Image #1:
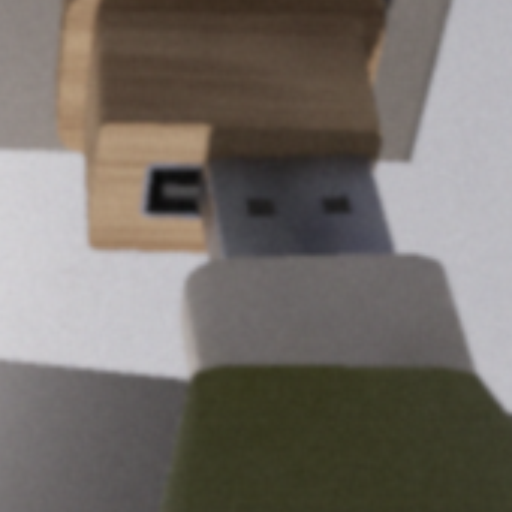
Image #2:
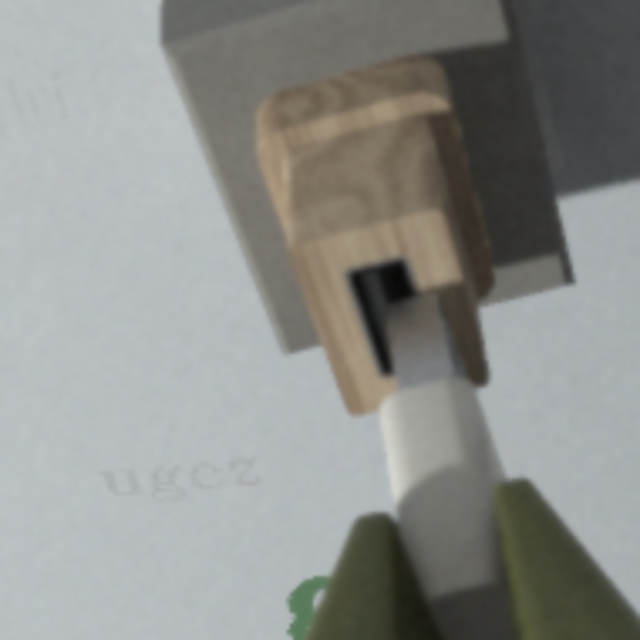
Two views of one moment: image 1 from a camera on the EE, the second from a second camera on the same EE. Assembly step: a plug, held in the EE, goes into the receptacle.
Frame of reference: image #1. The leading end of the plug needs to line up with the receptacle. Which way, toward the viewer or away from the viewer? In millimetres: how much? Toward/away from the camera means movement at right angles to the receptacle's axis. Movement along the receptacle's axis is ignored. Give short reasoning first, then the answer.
Image #1: leading end at (282, 177), receptacle at (231, 192)
Image #2: leading end at (427, 345), receptacle at (393, 318)
Let g be the gap along the axis, d the offset away from image #1's camera, and s the offset to the right in image #1
s ≈ 3.8 mm
In image #1 it looks -0.6 mm out along the axis: 0.68 g + 0.73 d - 0.01 s = -0.6
In image #2 it looks 2.6 mm across the axis (right is positive): -0.93 d + 0.37 s = 2.6
Solving: g = 0.6 mm, d = -1.3 mm
Answer: 1.3 mm away
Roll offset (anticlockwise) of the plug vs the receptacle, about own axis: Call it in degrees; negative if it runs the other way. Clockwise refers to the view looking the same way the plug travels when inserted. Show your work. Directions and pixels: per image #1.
Across its leading end, its midline runs from (199, 179) to (365, 175)
Matched to the receptacle, that would run from (199, 177) to (364, 177)
So it's rolled about 2° anticlockwise
Answer: 2
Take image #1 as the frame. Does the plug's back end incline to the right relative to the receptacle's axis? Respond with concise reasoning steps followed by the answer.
Leading end at (282, 177)
10 mm back along its center line: (305, 272)
If it were straight, that would be at (296, 275)
The difference has a component of 8.6 px to the right
At about 14.8 px/mm, that's 8.6 / 14.8 = 0.6 mm
Its back end leans asin(0.6 / 10) = 3° that way, so its leading end points to the left
Answer: Yes
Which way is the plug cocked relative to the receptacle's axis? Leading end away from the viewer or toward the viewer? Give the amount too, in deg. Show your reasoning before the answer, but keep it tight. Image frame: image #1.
Leading end at (282, 177)
10 mm back along its center line: (305, 272)
If it were straight, that would be at (296, 275)
The difference has a component of 1.4 px toward the viewer
At about 10.2 px/mm, that's 1.4 / 10.2 = 0.1 mm
Its back end leans asin(0.1 / 10) = 1° that way, so its leading end points away from the viewer
Answer: 1 deg away
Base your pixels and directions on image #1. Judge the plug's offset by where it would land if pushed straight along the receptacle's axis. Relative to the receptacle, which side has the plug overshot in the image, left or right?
Right
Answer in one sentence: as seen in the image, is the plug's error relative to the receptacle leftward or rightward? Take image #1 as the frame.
Its error is rightward.
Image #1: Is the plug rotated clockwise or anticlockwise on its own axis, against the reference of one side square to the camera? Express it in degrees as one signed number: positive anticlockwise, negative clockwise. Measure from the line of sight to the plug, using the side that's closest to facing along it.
-16
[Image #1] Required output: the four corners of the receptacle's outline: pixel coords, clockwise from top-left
(150, 165), (320, 171), (310, 219), (144, 213)
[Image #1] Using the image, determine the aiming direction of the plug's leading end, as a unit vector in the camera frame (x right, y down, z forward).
[-0.04, -0.70, 0.71]
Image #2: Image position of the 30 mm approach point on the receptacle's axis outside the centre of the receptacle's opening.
(427, 597)
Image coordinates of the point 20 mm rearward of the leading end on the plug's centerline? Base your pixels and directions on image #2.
(462, 529)
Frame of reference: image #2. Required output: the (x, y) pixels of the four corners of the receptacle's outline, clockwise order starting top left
(346, 271), (404, 257), (437, 363), (382, 376)
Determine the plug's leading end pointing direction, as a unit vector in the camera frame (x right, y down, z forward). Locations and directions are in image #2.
[-0.02, -0.75, 0.66]
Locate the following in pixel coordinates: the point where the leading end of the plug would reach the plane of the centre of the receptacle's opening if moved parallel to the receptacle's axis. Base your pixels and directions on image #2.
(427, 341)
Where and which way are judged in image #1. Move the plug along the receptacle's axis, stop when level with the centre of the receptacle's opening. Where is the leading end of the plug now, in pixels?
(281, 172)
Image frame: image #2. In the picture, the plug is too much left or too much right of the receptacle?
Too much right
